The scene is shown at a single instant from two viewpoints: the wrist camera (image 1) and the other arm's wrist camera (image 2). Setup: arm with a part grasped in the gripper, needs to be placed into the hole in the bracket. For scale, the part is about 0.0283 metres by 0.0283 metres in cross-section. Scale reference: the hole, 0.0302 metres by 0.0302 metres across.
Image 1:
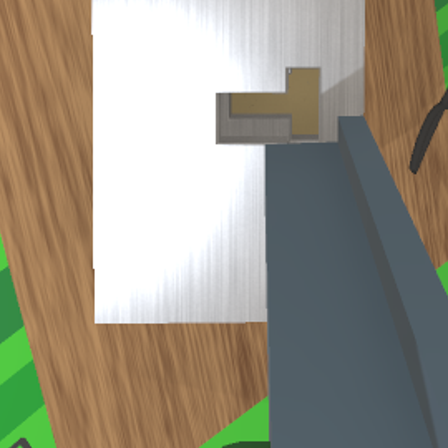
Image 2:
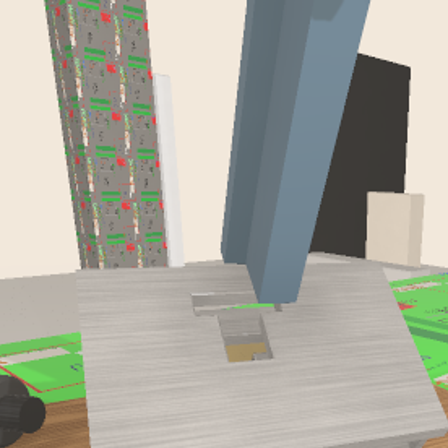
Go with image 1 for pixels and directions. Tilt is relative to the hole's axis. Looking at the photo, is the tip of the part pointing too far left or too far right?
It's pointing too far left.

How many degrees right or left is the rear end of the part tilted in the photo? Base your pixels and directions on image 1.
6° right.

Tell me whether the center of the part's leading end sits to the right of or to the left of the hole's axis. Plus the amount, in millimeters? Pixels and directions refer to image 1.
Right, 15.2 mm

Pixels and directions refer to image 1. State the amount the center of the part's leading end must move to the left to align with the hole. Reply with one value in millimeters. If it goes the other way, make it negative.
15.2

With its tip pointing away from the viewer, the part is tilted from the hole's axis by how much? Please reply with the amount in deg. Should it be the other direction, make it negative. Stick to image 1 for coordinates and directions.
-1

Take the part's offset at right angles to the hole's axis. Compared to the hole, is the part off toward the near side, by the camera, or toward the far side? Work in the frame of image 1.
Toward the far side, 8.7 mm.
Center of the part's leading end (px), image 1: (313, 163)
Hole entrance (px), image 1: (268, 118)
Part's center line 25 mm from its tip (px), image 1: (321, 202)
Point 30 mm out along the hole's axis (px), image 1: (258, 153)
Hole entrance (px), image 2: (243, 324)
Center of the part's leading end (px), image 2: (267, 278)
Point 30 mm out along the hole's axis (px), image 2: (252, 263)
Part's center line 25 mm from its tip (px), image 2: (278, 219)
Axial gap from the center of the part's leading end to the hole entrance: 8.1 mm
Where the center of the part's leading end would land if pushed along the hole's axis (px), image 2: (264, 293)
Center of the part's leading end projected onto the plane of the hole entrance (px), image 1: (314, 153)

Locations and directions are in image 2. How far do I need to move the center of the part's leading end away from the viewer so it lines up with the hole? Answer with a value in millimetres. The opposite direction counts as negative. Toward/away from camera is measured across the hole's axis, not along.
-16.6

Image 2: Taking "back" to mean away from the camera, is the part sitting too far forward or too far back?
too far back

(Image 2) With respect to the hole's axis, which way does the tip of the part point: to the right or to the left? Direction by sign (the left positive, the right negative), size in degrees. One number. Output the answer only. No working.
0
